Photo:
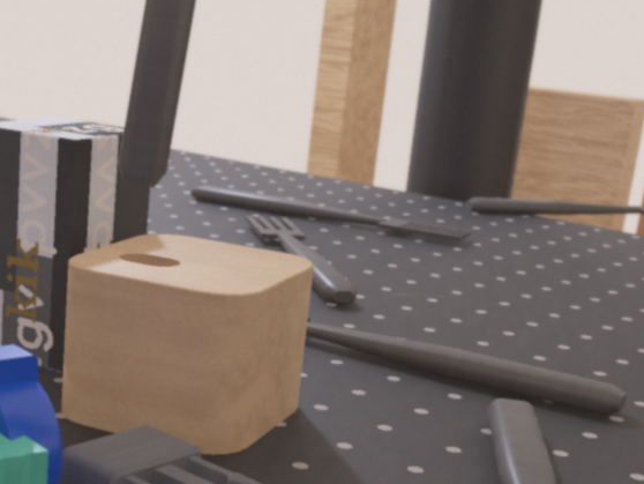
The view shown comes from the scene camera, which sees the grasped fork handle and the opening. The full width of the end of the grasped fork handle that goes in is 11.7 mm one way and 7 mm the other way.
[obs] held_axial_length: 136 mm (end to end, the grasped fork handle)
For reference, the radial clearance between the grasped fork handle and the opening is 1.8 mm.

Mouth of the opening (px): (149, 259)
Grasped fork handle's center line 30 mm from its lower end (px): (161, 55)
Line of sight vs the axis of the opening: 77.4°
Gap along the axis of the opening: 1.72 cm
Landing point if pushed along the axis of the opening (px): (134, 257)

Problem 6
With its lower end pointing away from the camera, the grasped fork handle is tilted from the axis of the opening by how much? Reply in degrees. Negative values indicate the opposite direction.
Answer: -9.3

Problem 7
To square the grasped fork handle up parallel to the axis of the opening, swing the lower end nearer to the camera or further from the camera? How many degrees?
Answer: Further, 9.3°

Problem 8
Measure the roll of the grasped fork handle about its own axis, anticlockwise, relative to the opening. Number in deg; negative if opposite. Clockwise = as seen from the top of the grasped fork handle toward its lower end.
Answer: 13.2

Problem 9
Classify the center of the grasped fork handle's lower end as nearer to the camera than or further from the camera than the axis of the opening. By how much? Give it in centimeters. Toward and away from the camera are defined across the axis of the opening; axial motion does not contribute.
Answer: Further, 0.18 cm

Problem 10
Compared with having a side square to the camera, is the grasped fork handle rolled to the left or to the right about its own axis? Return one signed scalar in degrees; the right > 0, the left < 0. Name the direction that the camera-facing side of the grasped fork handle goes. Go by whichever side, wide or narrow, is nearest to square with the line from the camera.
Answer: -13.8

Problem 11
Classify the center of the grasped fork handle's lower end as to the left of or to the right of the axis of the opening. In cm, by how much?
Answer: Left, 0.36 cm

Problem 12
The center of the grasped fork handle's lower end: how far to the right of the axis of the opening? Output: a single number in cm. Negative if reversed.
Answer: -0.36
